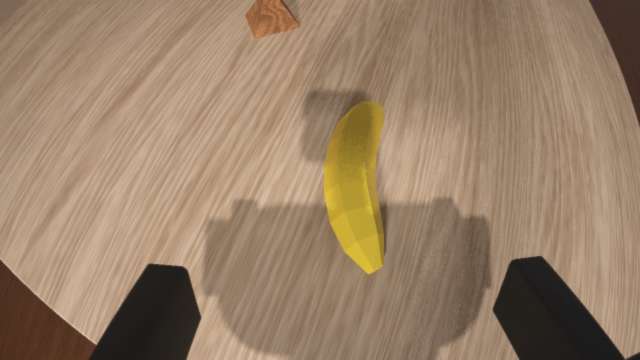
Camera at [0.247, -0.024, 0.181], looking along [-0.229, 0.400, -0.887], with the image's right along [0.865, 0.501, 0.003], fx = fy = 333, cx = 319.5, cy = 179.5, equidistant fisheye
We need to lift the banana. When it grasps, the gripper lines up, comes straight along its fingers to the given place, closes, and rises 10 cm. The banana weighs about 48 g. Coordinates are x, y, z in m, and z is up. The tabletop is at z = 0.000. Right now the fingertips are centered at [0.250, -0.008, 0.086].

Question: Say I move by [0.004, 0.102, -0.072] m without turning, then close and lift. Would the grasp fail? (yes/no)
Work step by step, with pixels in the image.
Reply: Open fingertips: [350, 161] and [491, 162]
Their height above the table: 0.015 m
Way in: a finger hits the banana at [342, 199].
Answer: yes

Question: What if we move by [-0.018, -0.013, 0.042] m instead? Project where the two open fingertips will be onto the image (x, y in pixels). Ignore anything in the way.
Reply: [43, 253] and [505, 263]

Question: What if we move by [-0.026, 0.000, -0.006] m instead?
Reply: [148, 251] and [423, 254]
